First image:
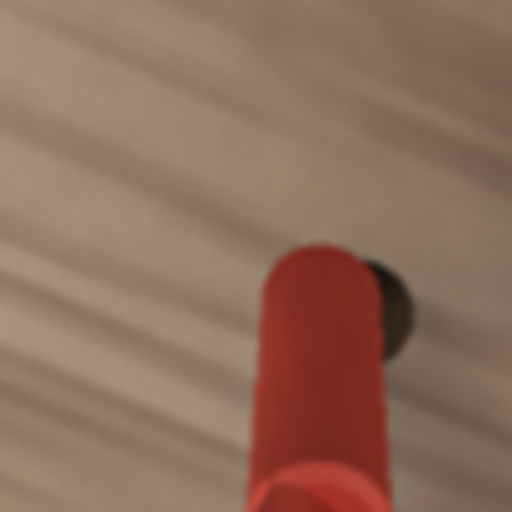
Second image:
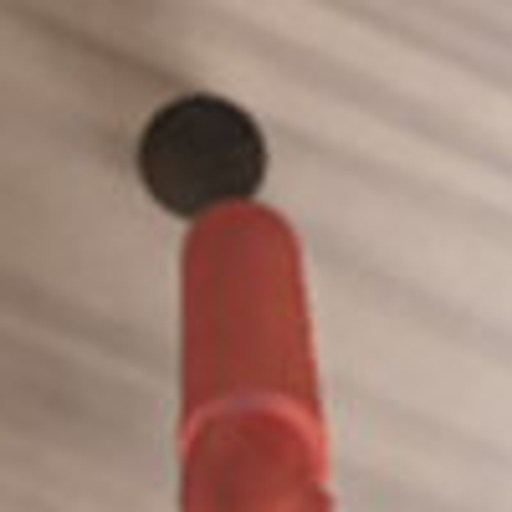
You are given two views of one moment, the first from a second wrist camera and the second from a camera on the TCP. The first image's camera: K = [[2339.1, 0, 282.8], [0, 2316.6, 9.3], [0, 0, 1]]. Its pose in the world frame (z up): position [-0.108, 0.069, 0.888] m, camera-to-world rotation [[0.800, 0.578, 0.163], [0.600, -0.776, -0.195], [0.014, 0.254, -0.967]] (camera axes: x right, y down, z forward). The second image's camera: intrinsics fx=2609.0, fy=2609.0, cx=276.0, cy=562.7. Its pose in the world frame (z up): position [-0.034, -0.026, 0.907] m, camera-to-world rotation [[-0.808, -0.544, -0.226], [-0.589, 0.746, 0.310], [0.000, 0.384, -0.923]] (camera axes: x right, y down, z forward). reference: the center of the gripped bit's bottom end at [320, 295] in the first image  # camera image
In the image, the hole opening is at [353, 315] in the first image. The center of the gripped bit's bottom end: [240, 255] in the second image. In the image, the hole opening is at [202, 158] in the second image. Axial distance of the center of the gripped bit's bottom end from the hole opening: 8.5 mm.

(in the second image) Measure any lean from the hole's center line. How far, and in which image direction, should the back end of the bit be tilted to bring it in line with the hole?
2° to the left

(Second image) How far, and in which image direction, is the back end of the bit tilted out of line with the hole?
2° to the right

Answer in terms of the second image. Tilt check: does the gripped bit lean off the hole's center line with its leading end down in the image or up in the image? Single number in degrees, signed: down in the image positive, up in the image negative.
-1

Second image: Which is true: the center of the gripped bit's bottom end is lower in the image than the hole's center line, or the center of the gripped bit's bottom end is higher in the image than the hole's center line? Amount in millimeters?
5.2 mm lower

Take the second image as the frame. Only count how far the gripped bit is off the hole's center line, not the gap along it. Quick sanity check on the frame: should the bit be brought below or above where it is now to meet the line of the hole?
Above
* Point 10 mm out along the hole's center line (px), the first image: [358, 365]
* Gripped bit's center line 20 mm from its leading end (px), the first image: [319, 396]
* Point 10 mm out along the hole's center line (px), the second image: [198, 192]
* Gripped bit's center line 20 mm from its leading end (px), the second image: [246, 344]
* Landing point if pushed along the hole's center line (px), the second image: [241, 224]
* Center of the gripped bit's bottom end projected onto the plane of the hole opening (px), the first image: [317, 256]

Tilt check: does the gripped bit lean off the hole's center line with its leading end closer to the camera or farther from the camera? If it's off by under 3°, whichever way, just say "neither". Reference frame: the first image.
neither
